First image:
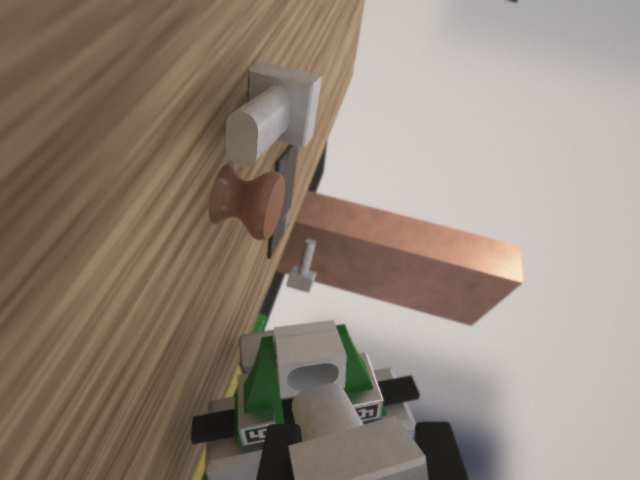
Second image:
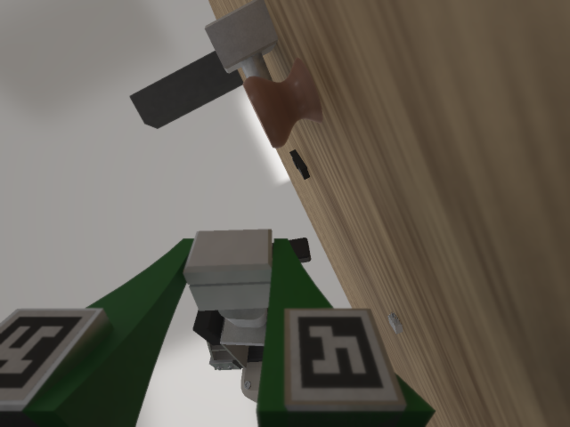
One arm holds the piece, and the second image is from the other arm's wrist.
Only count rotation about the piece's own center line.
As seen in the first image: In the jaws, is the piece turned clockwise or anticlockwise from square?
Anticlockwise
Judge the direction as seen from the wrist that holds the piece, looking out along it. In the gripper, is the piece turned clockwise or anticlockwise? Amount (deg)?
Anticlockwise, 5°
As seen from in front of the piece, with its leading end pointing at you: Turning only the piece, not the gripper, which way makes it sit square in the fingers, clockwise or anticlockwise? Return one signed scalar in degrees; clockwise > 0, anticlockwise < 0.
-5
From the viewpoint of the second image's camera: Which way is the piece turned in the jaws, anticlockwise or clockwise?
Clockwise
